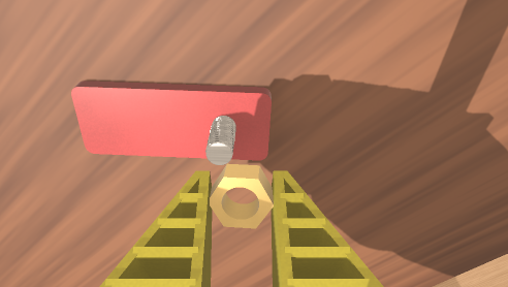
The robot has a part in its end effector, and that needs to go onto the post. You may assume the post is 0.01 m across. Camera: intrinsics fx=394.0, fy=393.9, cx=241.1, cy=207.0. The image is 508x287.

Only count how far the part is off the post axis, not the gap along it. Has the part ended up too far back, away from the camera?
No
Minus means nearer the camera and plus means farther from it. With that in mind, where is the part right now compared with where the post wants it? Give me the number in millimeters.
-6.1 mm
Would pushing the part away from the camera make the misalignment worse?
No
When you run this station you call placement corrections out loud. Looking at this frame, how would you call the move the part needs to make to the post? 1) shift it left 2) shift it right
1
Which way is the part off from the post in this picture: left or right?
right
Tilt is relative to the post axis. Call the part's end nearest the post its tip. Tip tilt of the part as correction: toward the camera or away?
As correction, the tip should be tilted 6° toward the camera.
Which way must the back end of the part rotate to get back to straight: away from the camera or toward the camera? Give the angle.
Away from the camera, 6°
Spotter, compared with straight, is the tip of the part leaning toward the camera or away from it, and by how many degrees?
Away from the camera, 6°
